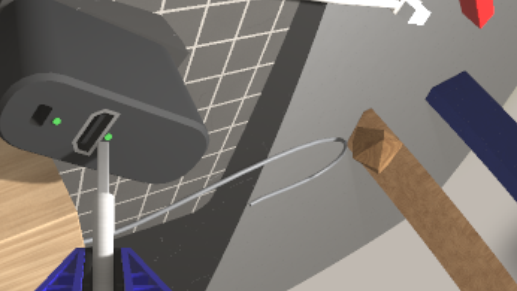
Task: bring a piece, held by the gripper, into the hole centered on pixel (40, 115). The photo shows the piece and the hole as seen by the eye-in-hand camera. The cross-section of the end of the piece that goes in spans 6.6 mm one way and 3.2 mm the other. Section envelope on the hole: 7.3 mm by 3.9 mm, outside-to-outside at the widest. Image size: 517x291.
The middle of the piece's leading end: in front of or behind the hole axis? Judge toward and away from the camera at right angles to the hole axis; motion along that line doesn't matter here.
Behind

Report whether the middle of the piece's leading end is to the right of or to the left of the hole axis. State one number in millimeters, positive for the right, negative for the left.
15

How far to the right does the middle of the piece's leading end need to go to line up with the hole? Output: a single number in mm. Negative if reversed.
-15

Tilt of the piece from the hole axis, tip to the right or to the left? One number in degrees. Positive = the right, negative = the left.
12

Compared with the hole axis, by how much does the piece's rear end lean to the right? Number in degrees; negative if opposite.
-12

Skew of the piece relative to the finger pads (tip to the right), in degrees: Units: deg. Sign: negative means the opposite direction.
0

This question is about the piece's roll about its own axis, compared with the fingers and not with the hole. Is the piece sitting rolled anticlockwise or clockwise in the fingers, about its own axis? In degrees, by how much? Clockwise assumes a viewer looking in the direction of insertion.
0°

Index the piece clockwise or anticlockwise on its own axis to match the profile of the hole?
Clockwise

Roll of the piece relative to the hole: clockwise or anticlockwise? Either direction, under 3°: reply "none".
Anticlockwise

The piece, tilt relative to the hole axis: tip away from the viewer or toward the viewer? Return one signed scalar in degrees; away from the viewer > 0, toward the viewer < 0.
-16

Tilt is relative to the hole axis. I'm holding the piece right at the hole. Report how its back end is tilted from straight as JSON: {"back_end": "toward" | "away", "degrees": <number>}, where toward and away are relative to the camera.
{"back_end": "away", "degrees": 16}

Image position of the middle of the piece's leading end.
(103, 147)

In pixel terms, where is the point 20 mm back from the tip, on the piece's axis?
(103, 214)

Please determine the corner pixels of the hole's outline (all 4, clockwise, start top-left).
(39, 103), (53, 107), (41, 127), (27, 123)

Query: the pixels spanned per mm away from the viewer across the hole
2.9

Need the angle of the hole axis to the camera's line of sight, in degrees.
41°

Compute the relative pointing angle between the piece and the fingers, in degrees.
54°

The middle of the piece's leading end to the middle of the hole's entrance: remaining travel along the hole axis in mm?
1 mm

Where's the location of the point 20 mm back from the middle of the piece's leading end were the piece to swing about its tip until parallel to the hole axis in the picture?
(117, 202)

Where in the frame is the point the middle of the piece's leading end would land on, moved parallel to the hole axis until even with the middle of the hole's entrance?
(102, 144)

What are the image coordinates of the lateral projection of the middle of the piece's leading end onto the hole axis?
(40, 118)

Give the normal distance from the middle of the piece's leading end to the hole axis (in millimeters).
21 mm
